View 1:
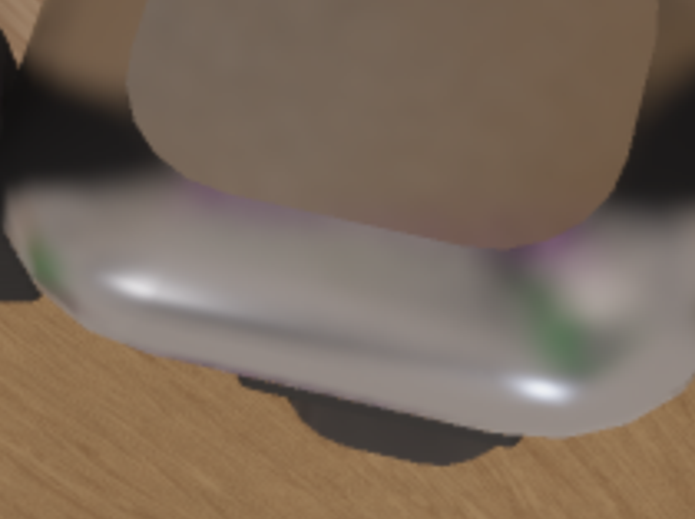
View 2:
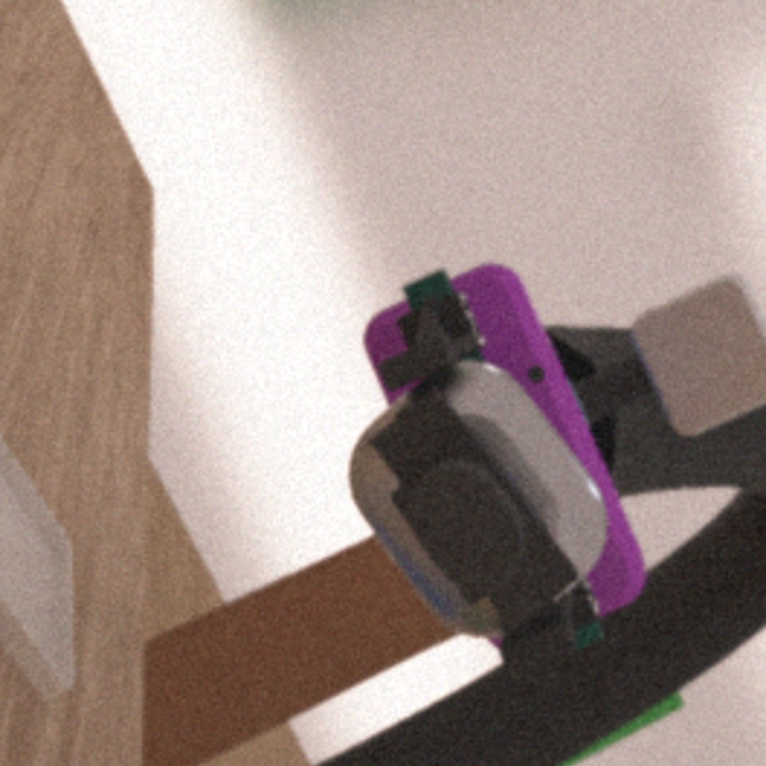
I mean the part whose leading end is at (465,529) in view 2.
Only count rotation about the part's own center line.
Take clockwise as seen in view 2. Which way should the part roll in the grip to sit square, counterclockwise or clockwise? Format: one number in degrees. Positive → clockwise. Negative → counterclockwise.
14

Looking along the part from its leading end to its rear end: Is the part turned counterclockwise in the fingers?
yes

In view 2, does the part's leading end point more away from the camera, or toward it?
toward

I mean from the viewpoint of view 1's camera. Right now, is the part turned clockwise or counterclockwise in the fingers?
clockwise

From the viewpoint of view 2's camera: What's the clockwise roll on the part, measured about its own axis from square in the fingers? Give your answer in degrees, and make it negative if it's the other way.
-14
